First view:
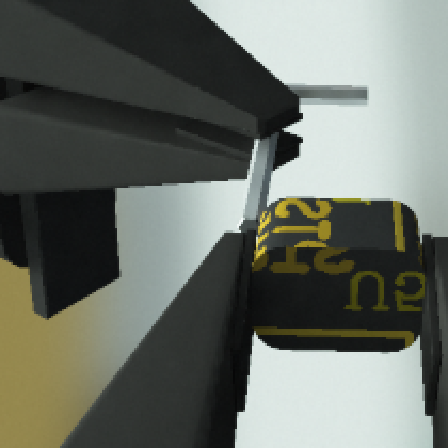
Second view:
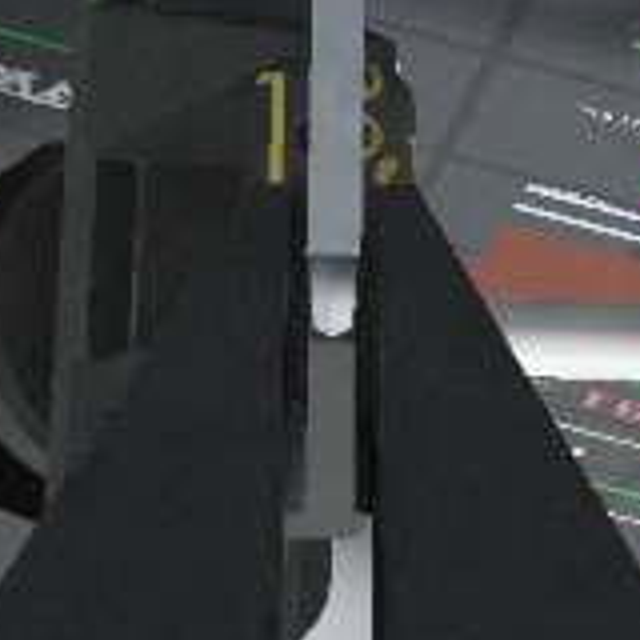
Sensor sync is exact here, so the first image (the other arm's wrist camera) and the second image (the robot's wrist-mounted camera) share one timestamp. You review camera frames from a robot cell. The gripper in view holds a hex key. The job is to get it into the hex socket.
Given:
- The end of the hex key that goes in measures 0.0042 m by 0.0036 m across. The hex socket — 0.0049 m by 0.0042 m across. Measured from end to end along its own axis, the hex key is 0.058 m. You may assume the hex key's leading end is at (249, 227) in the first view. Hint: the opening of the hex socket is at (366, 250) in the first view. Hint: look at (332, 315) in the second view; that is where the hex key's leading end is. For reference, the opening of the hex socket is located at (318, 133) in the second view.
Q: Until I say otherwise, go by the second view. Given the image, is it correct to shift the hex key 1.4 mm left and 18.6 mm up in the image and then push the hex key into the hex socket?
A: Yes. It's already straight, so go ahead.
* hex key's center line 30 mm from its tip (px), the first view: (265, 146)
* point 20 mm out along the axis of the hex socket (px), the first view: (365, 190)
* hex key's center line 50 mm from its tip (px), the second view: (334, 240)
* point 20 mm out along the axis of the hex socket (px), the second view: (316, 88)
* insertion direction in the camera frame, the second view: [0.00, 0.27, 0.96]
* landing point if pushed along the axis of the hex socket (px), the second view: (332, 319)
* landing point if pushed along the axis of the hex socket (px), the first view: (247, 237)
